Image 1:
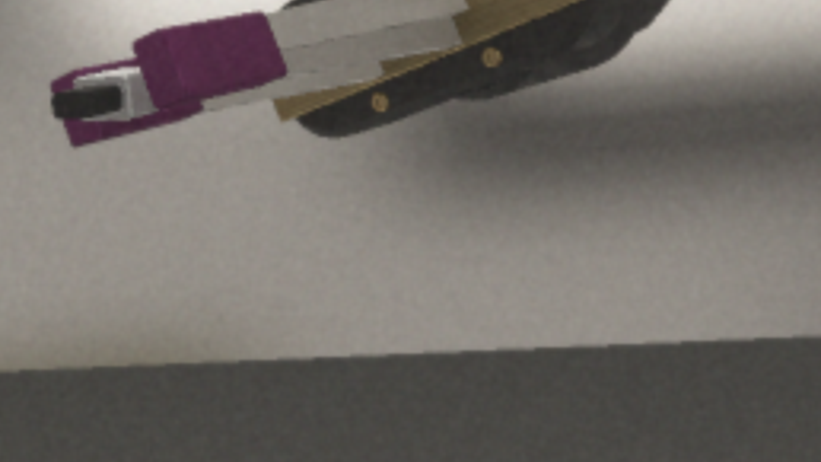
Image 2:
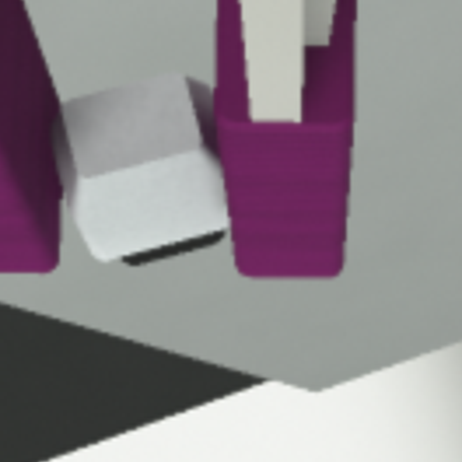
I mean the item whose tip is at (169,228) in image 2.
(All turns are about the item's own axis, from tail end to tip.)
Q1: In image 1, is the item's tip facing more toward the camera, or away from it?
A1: Toward

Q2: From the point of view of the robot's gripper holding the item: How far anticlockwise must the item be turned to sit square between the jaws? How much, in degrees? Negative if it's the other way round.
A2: -16.1
